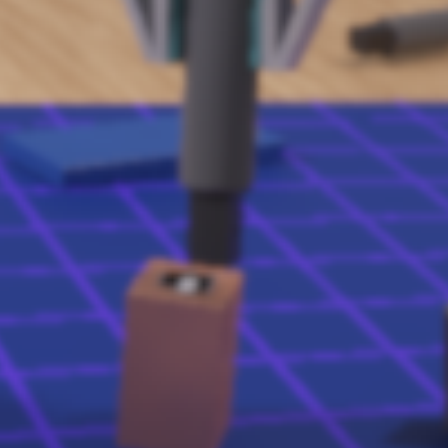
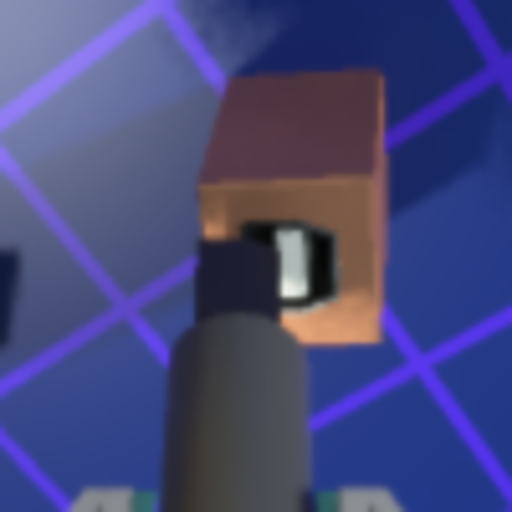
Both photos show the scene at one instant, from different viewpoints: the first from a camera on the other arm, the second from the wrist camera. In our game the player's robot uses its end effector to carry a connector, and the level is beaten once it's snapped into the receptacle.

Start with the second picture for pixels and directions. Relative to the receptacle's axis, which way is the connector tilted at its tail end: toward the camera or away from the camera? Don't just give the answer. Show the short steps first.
If it were straight, the connector would be seen about 27° from end-on
It's seen about 38° from end-on
Its tail end leans 38 - 27 = 11° away from the camera, so its leading end points toward the camera
=> away
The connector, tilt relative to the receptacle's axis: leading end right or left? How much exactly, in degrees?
left, 7 degrees
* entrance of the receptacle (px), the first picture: (186, 281)
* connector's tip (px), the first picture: (212, 264)
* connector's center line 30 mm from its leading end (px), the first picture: (221, 72)
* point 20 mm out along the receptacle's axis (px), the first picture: (196, 161)
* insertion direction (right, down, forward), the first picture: [-0.09, 0.89, 0.45]
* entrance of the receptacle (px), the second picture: (291, 268)
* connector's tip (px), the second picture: (239, 274)
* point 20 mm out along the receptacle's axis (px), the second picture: (273, 380)
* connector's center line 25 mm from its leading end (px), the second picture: (237, 474)
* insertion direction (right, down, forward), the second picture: [0.09, -0.64, 0.76]
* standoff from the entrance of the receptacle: 4.0 mm
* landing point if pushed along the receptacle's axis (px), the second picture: (243, 253)
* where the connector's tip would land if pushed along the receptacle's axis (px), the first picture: (210, 288)
